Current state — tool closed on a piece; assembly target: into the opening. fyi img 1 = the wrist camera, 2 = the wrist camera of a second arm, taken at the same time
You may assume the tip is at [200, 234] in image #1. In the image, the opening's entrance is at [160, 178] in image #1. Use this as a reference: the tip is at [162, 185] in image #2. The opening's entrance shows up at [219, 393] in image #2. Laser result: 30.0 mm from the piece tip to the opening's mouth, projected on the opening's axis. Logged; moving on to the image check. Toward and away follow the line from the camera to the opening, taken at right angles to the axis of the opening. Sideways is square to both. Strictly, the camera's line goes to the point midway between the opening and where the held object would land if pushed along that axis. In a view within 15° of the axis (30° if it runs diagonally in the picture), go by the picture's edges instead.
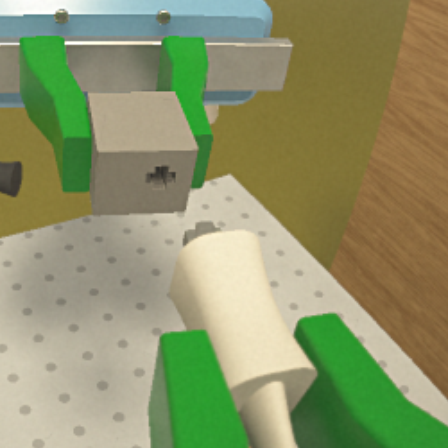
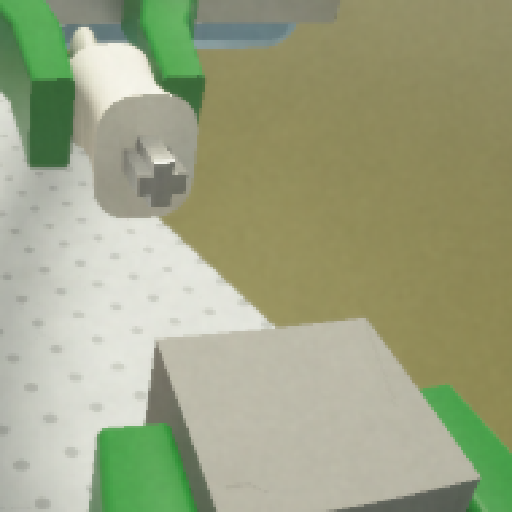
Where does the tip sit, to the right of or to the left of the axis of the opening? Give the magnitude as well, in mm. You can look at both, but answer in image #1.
4.6 mm right

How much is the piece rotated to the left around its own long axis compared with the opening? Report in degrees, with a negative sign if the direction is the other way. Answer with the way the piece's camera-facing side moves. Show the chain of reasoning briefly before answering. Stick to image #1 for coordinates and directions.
Across its tip, its midline runs from [183, 235] to [218, 232]
Matched to the opening, that would run from [183, 235] to [218, 232]
So it's rolled about 0°
Answer: 0

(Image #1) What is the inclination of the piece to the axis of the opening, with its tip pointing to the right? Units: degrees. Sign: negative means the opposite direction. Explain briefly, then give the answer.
Tip at [200, 234]
30 mm back along its center line: [249, 372]
If it were straight, that would be at [242, 373]
The difference has a component of 6.8 px to the right
At about 6.7 px/mm, that's 6.8 / 6.7 = 1.0 mm
Its tail end leans asin(1.0 / 30) = 2° that way, so its tip points to the left
Answer: -2

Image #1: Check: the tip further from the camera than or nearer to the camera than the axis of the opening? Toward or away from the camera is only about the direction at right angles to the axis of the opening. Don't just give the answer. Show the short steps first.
Image #1: tip at [200, 234], opening at [160, 178]
Image #2: tip at [162, 185], opening at [219, 393]
Let g be the gap along the axis, d the offset away from image #1's camera, and s the offset to the right in image #1
s ≈ 4.6 mm
In image #1 it looks 12.2 mm out along the axis: 0.66 g + 0.75 d - 0.02 s = 12.2
In image #2 it looks 28.1 mm out along the axis: 0.69 g - 0.5 d + 0.53 s = 28.1
Solving: g = 30.0 mm, d = -10.0 mm
Answer: nearer
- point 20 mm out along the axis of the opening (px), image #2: [177, 296]
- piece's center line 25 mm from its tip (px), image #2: [121, 119]
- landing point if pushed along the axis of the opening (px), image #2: [228, 308]
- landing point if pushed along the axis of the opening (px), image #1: [169, 139]

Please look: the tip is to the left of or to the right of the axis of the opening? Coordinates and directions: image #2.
right

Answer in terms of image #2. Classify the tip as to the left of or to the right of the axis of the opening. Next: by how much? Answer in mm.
4.6 mm right

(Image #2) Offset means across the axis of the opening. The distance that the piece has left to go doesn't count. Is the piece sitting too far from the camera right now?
No
